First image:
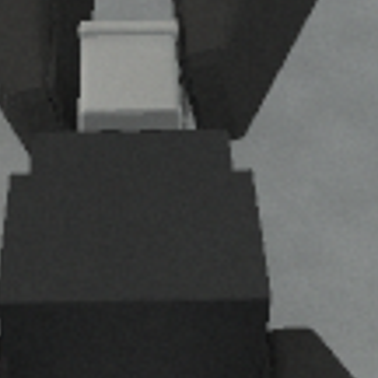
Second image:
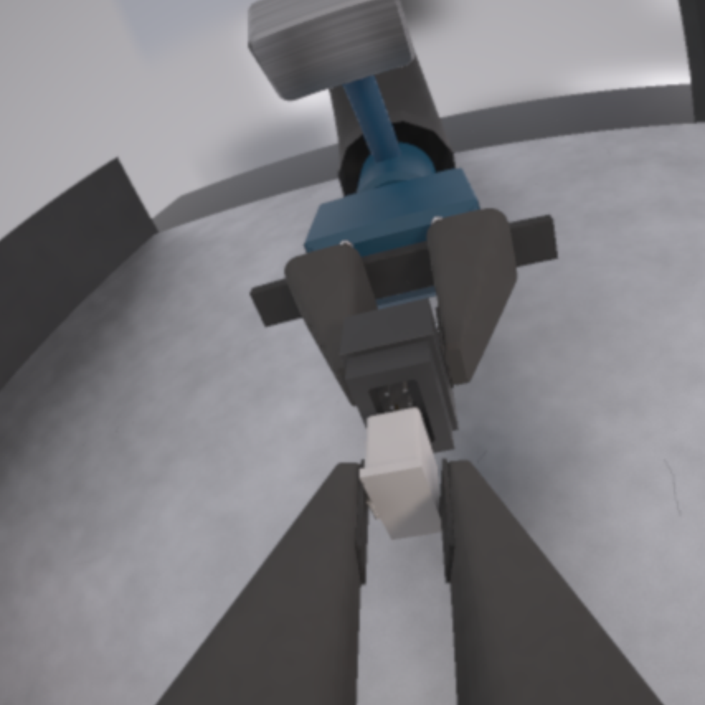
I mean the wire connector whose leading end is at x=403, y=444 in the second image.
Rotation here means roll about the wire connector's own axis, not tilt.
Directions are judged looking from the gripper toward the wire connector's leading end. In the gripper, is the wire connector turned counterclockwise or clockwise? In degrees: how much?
14 degrees counterclockwise
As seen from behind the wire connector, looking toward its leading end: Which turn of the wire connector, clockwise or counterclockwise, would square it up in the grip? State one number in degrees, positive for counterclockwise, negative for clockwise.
-14
